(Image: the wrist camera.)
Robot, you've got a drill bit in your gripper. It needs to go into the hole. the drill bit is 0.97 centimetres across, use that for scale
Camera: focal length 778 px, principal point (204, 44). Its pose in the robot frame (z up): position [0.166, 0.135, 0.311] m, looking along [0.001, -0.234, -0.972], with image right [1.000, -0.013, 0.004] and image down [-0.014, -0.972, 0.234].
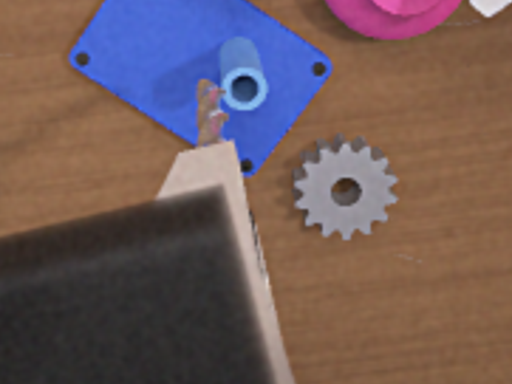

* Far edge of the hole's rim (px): (246, 102)

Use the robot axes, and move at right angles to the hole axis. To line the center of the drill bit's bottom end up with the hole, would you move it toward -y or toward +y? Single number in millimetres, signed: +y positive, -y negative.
-3.6

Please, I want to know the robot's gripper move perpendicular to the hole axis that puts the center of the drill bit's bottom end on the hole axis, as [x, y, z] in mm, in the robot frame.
[11.7, -3.6, 0.0]

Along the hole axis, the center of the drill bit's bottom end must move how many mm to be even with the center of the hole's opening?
Can't tell exactly at this size: roughly 0 to 27 mm. A closer look would settle it.
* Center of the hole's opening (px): (244, 89)

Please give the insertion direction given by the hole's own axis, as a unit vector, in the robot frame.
[0.00, 0.00, -1.00]
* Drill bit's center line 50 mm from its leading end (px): (214, 142)

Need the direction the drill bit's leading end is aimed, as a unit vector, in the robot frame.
[-0.01, 0.00, -1.00]
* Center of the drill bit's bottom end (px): (210, 88)
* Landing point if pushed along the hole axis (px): (210, 79)
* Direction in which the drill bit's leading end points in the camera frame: [-0.01, -0.23, 0.97]

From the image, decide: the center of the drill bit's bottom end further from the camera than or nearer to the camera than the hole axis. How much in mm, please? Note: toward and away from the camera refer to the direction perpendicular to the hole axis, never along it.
Nearer, 4.8 mm

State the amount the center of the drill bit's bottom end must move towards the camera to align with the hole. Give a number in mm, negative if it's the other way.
-4.8
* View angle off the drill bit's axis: 17°
